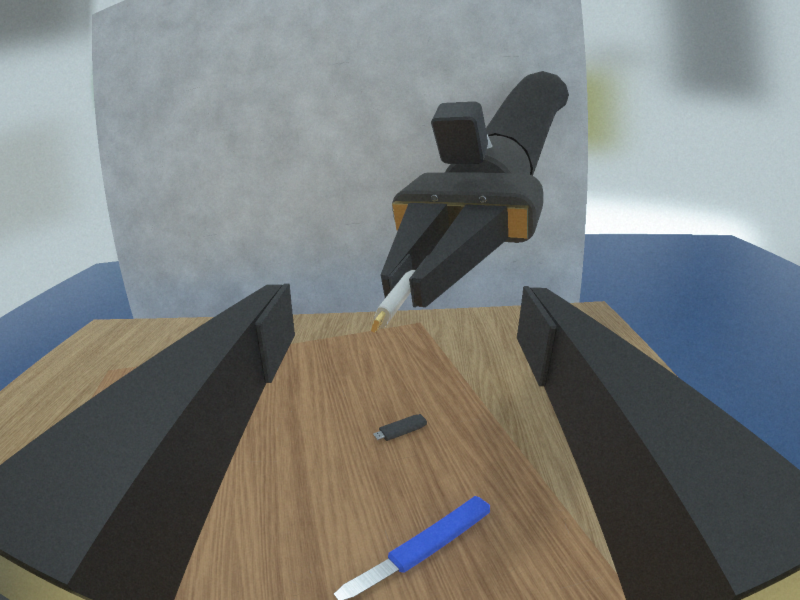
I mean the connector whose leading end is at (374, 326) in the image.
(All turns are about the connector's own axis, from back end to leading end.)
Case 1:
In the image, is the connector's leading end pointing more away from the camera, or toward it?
toward
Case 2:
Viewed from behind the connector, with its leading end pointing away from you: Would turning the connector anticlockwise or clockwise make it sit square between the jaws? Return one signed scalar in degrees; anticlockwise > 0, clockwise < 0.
-27
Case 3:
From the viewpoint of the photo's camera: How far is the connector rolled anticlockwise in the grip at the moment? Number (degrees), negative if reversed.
-27
